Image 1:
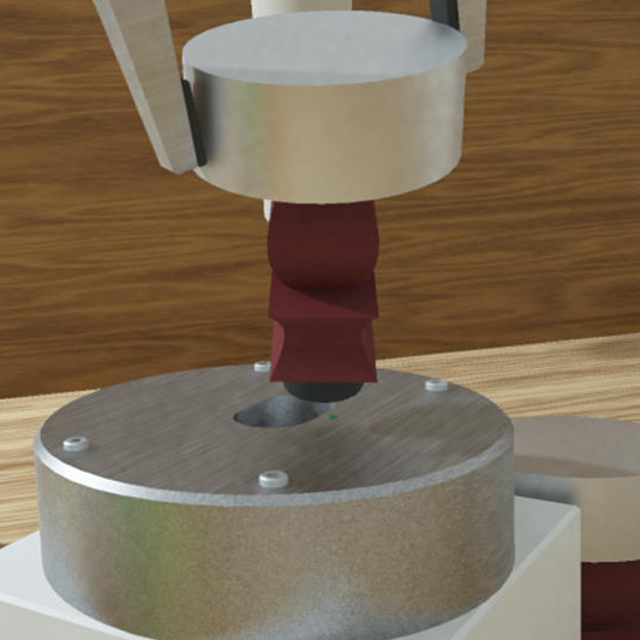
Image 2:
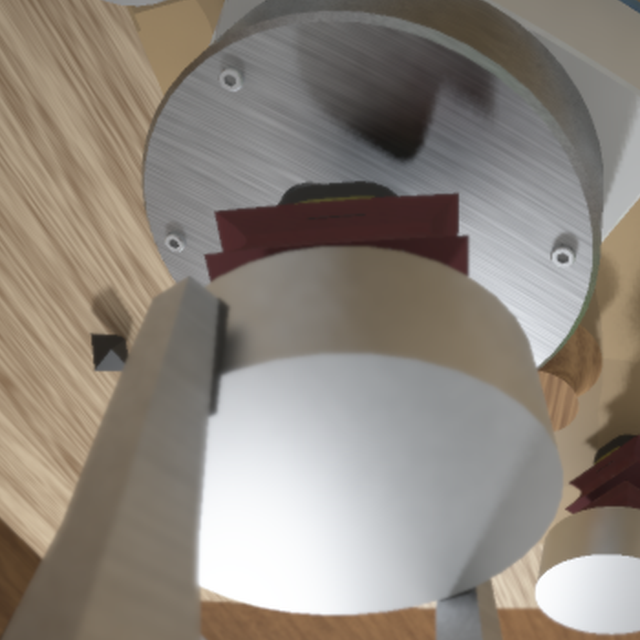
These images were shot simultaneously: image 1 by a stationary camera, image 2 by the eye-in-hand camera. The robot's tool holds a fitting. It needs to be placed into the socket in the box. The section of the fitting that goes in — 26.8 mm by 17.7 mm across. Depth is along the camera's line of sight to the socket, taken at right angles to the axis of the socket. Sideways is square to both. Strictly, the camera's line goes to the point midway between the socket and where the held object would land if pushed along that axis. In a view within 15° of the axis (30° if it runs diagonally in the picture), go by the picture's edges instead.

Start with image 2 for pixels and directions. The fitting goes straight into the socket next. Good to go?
No. Swing the fitting's tail end 14° left and 10° away from the camera, pivoting on its tip. Twist it 28° clockwise, as seen from its tail end. Move the fitting 10 mm away from the camera. Then push it straight in.
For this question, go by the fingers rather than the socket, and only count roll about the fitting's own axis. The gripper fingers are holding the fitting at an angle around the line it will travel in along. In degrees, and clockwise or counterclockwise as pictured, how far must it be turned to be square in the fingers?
31 degrees, counterclockwise
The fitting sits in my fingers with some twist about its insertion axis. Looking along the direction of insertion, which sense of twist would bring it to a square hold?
Counterclockwise
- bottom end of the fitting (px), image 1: (322, 371)
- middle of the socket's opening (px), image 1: (284, 410)
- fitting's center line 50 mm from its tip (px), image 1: (322, 152)
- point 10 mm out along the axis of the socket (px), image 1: (282, 367)
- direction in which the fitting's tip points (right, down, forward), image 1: [0.06, 0.90, 0.42]
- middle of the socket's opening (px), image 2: (337, 228)
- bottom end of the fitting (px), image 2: (340, 219)
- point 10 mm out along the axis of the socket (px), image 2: (323, 254)
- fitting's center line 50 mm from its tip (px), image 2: (341, 394)
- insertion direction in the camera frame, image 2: [0.31, -0.73, 0.61]
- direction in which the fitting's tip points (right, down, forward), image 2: [0.02, -0.73, 0.69]
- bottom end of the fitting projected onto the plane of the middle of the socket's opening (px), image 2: (353, 194)
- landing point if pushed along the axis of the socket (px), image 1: (324, 415)
